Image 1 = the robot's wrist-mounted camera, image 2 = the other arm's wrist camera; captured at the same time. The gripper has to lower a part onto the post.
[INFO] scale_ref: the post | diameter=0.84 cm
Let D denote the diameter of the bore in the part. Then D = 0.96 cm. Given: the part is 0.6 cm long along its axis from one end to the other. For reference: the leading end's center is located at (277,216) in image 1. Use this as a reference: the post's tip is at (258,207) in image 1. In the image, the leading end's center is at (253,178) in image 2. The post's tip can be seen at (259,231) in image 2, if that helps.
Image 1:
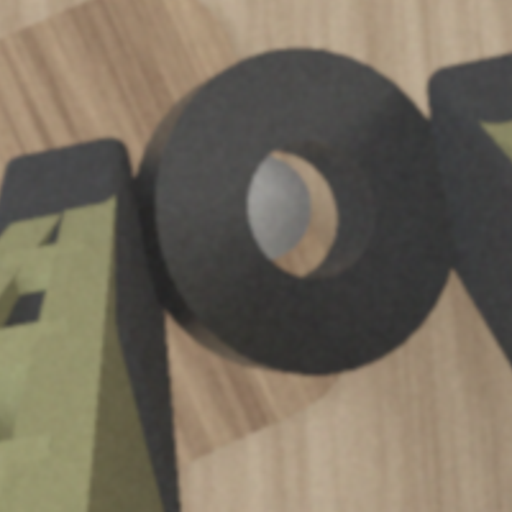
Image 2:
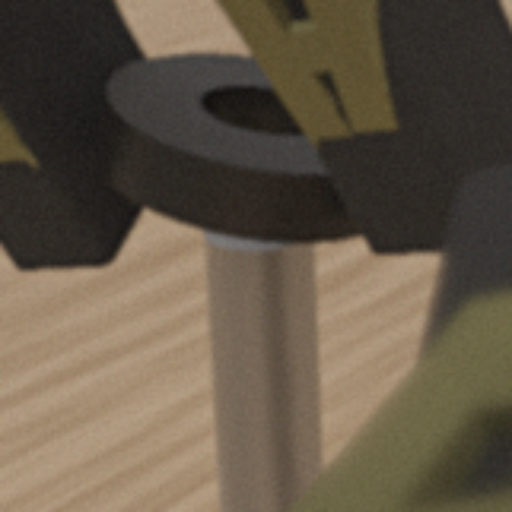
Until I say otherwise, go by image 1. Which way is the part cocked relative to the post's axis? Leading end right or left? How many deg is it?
Left, 11°
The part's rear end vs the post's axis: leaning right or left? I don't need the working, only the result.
Right
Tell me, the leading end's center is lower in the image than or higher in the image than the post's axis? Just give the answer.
Lower
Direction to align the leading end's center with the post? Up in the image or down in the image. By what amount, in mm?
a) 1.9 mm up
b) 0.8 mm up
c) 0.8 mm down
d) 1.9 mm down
b
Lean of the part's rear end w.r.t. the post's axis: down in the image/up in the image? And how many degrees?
Up, 4°
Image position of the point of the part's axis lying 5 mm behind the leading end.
(308,209)
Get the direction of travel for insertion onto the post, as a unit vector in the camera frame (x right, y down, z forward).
[-0.03, 0.05, 1.00]
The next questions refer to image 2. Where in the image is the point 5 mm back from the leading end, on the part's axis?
(263,117)
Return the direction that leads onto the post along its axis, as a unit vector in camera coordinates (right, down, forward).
[-0.01, 0.94, 0.35]
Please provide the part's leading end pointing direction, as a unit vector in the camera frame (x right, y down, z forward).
[-0.21, 0.90, 0.39]
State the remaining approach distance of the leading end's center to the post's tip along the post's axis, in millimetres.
4.5 mm
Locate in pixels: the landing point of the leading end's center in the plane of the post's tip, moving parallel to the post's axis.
(256,235)
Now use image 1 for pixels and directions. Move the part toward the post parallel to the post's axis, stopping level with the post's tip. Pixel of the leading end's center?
(263,217)
